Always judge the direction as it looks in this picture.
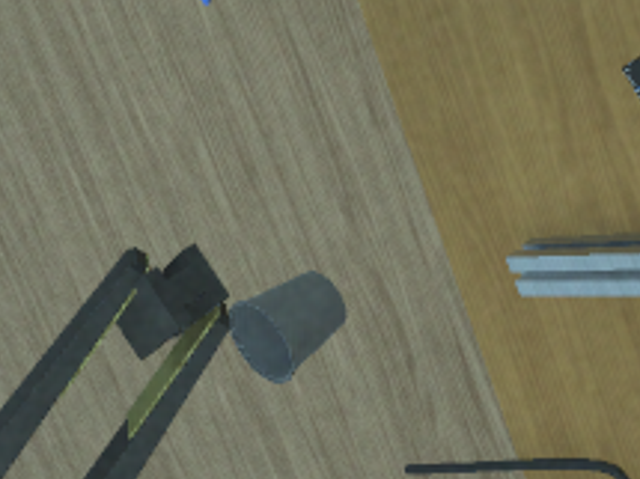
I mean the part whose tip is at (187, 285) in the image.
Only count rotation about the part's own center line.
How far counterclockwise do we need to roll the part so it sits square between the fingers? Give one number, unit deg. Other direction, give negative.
29
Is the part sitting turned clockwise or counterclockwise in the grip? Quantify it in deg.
clockwise, 29°
